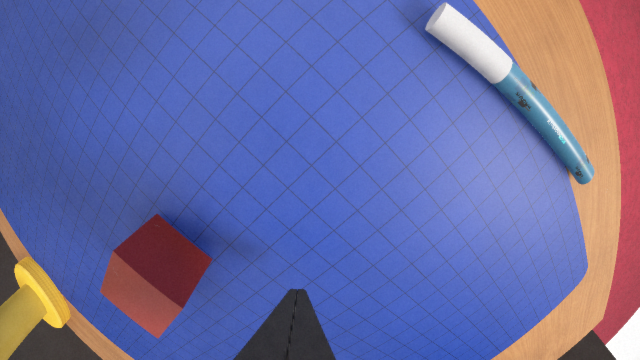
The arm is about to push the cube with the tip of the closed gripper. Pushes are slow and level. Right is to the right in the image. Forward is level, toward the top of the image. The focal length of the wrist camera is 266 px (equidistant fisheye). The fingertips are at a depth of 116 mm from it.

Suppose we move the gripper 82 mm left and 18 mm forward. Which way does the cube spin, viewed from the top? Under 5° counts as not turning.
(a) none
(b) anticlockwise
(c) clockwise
b
